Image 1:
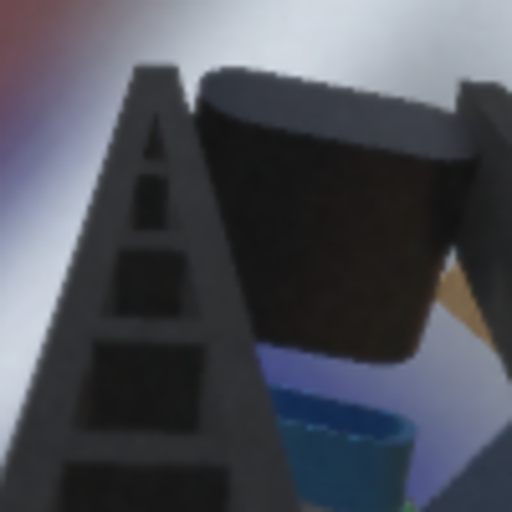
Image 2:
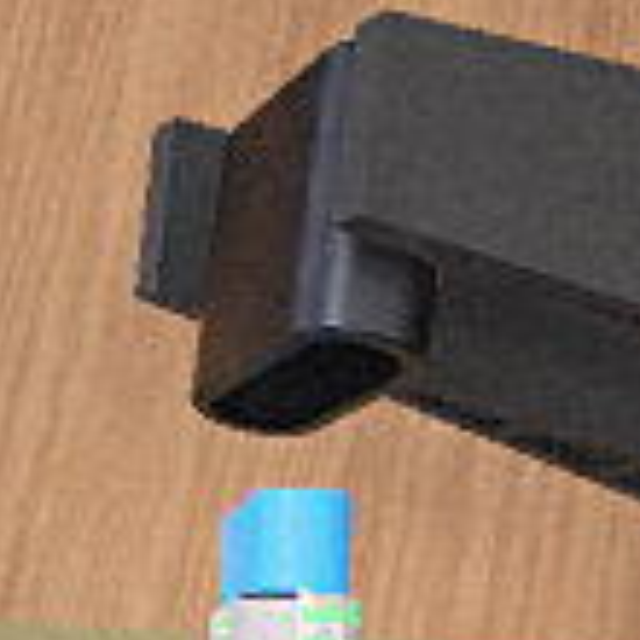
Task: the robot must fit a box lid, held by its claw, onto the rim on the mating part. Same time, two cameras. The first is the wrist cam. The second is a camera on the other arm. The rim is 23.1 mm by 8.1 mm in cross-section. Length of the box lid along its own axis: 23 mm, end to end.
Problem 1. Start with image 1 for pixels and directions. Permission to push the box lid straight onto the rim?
No. Swing the box lid's back end 6° left and 9° away from the camera, pivoting on its leading end. Roll it 17° clockwise, as seen from its back end. Move the box lid 3.2 mm right. Then slide it straight on.
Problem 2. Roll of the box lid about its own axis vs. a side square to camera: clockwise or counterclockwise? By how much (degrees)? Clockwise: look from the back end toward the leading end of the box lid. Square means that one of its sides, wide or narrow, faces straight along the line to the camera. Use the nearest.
10° counterclockwise
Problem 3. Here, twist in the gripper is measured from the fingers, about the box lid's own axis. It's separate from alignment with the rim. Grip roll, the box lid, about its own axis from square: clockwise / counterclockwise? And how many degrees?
5° clockwise
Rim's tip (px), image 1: x=304, y=408
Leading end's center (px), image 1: x=285, y=318
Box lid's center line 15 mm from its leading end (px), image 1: x=321, y=187
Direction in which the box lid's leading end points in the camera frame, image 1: [-0.21, 0.85, 0.49]
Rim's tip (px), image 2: x=285, y=509
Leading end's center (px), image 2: x=302, y=388
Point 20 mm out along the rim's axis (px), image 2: x=294, y=265
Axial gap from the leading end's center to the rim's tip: 9.4 mm
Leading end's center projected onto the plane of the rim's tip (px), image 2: x=298, y=504
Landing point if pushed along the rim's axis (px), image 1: x=273, y=403
